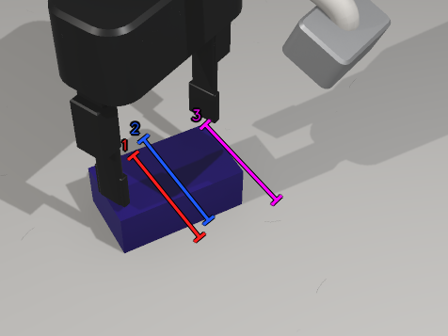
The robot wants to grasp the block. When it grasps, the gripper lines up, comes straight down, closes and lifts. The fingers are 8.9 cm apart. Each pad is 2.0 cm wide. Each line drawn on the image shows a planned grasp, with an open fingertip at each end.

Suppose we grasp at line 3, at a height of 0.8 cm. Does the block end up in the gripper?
No.
